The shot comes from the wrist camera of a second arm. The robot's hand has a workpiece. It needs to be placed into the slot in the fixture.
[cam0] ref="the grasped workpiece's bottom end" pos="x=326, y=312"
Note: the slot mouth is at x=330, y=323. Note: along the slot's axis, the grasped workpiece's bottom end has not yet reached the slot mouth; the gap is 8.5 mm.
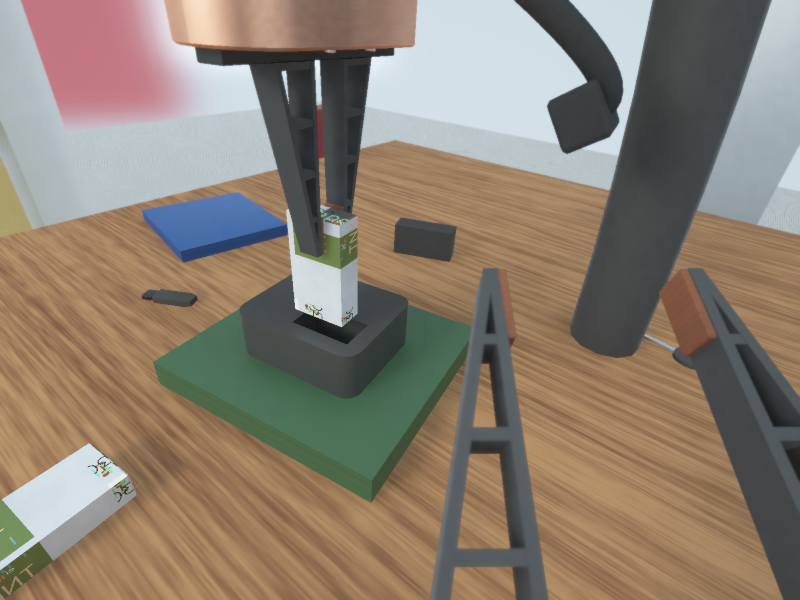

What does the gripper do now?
It's lined up and straight, so push it straight in.
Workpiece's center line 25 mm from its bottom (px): x=324, y=281
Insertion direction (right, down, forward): [-0.05, 0.84, 0.54]
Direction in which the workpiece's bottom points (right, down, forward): [-0.05, 0.84, 0.54]
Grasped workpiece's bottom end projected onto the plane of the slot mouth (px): x=326, y=322
